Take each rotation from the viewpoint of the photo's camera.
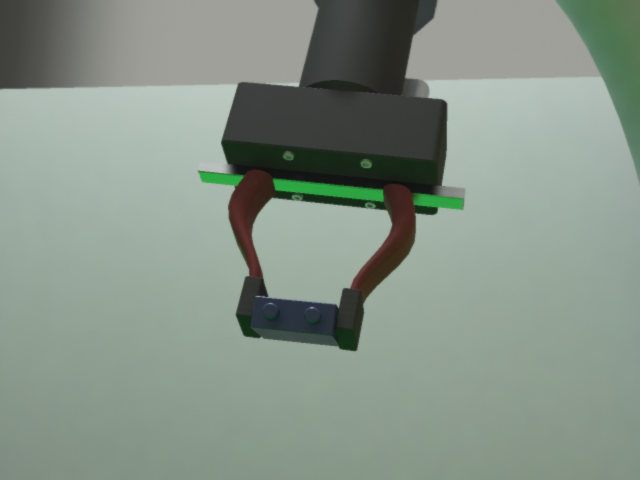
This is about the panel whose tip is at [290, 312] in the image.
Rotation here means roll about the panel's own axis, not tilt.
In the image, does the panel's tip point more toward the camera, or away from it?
Toward
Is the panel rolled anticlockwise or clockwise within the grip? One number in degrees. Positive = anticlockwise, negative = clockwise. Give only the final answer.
+1.7
